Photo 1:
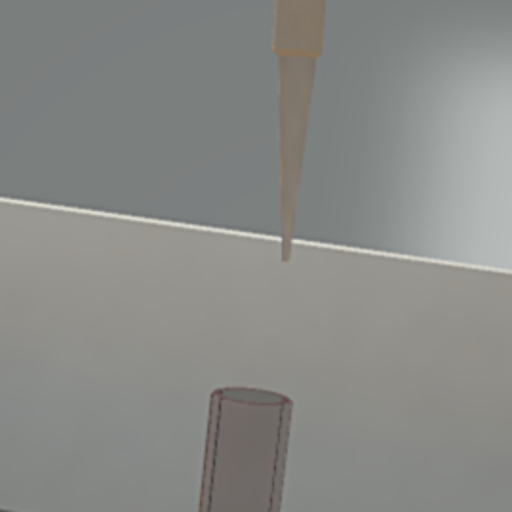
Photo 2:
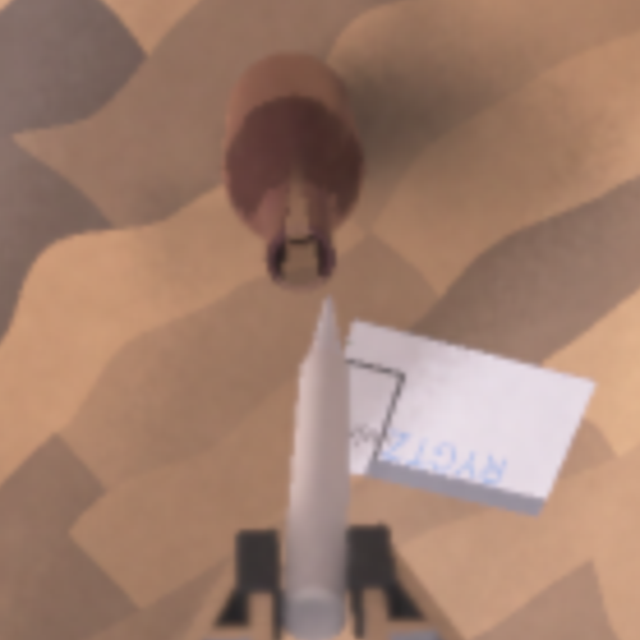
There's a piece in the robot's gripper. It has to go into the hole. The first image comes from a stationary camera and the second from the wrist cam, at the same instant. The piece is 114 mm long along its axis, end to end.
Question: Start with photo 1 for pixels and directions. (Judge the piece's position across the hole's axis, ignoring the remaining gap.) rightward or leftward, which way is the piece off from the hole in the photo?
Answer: rightward

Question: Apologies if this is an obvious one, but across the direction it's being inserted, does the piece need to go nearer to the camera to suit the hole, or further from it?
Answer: further

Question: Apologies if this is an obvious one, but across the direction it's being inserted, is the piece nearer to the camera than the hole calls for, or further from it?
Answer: nearer

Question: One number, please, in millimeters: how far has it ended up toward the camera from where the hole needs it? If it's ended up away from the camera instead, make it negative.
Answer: +3.7 mm

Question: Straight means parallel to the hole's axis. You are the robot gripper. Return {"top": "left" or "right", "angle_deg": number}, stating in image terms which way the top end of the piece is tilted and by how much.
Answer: {"top": "left", "angle_deg": 3}
